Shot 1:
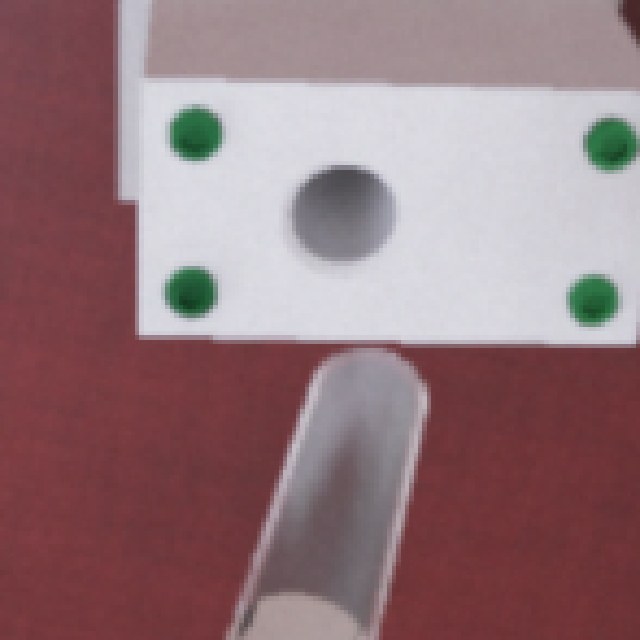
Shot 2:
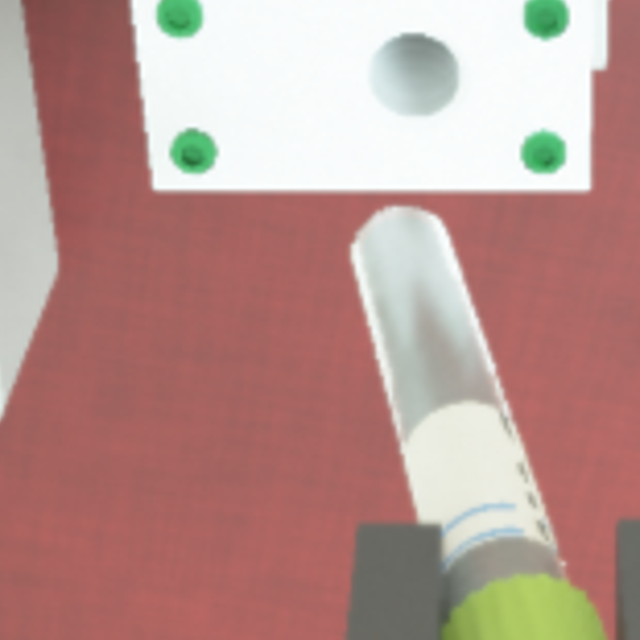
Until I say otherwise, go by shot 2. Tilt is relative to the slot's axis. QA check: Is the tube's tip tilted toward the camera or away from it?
The tip is tilted 1.8° away from the camera.

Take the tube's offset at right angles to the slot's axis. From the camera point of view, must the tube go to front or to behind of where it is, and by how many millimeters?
To front, 1 mm

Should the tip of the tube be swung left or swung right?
It should be swung right.

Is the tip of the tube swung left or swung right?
It's swung left.
